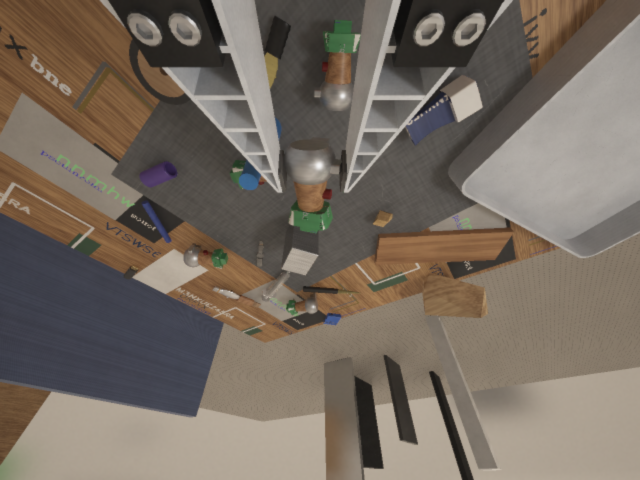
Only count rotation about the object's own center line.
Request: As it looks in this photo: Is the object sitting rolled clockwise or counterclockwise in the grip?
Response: clockwise
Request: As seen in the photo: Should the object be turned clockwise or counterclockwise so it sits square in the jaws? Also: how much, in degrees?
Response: counterclockwise, 18.1 degrees
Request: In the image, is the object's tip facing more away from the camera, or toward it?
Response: away
